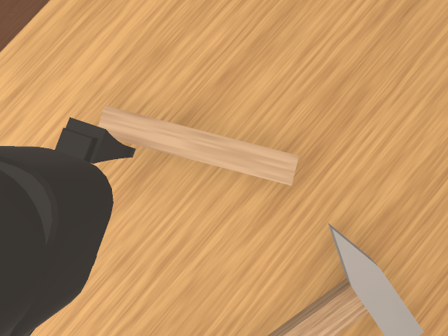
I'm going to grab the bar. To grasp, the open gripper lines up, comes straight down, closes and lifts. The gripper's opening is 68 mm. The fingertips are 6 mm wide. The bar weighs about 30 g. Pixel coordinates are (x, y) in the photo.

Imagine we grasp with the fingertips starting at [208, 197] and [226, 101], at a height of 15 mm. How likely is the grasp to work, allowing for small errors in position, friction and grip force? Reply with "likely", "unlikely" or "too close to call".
too close to call
